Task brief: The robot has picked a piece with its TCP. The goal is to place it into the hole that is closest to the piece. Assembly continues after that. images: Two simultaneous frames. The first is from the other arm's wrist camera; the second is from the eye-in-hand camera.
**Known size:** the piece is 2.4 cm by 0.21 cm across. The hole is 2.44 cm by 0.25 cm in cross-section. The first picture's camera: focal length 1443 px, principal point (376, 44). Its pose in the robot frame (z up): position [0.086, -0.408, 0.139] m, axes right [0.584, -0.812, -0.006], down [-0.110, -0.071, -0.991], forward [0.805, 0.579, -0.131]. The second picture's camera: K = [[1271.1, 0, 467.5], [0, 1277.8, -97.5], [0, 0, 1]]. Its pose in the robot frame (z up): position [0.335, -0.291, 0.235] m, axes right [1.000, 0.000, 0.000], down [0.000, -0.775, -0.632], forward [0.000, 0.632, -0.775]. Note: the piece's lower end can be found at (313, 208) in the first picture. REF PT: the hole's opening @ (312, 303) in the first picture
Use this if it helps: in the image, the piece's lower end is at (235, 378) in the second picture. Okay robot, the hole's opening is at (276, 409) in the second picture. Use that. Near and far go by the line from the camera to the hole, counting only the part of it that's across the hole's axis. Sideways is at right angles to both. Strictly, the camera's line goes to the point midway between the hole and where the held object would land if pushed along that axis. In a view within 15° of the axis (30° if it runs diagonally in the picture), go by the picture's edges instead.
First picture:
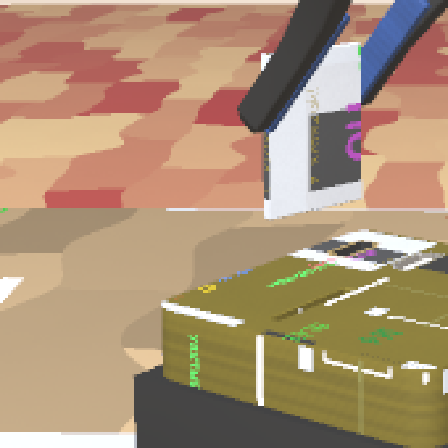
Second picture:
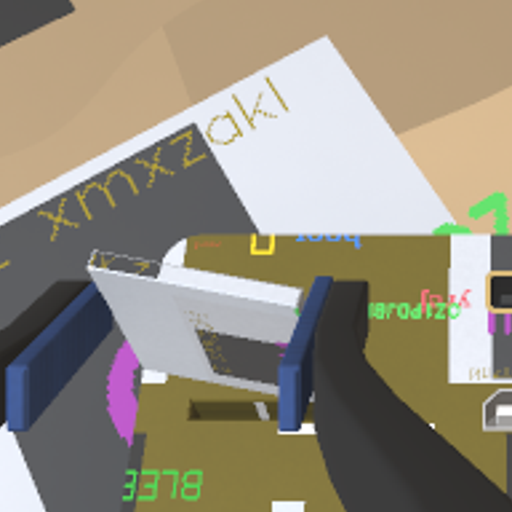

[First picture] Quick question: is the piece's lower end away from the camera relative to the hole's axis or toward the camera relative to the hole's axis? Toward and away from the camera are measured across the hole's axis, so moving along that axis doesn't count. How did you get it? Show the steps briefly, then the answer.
The first picture: leading end at (313, 208), hole at (312, 303)
The second picture: leading end at (235, 378), hole at (276, 409)
Let g be the gap along the axis, d the offset away from the first picture's camera, and s the offset to the right in the first picture
s ≈ 0.5 mm
In the first picture it looks 18.4 mm out along the axis: 0.95 g + 0.3 d = 18.4
In the second picture it looks -3.5 mm across the axis (right is positive): 0.97 d + 0.23 s = -3.5
Solving: g = 20.5 mm, d = -3.7 mm
So: toward
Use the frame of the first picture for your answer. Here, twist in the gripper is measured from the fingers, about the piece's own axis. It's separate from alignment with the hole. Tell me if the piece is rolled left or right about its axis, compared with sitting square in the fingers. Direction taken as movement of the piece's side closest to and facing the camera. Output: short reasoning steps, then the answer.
Across its leading end, its midline runs from (266, 219) to (358, 198)
Square in the fingers, that would run from (275, 221) to (350, 196)
So it's rolled about 11° left
So: left
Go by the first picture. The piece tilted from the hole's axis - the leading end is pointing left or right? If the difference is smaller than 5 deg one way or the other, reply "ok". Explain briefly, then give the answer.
Leading end at (313, 208)
20 mm back along its center line: (312, 109)
If it were straight, that would be at (312, 109)
The difference has a component of 0.0 px left
At about 5.11 px/mm, that's 0.0 / 5.11 = 0.0 mm
Its tail end leans asin(0.0 / 20) = 0° that way
So: ok
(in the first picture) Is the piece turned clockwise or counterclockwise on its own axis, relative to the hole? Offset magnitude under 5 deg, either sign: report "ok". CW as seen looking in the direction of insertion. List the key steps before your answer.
Across its leading end, its midline runs from (266, 219) to (358, 198)
Matched to the hole, that would run from (275, 221) to (350, 196)
So it's rolled about 11° clockwise
So: clockwise
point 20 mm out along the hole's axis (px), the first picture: (311, 206)
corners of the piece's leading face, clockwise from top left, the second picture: (149, 353), (327, 388), (323, 404), (143, 369)
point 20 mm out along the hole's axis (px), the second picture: (258, 358)
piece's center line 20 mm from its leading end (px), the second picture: (211, 319)
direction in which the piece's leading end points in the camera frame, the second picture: [0.00, 0.63, 0.77]
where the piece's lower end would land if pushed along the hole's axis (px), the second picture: (255, 428)
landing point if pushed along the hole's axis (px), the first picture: (315, 308)
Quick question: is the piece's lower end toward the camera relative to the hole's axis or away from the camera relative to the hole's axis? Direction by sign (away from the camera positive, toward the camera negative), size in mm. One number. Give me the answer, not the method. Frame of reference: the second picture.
-1.3
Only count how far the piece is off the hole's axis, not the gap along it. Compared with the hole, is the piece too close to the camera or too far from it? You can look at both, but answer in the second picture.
Too close
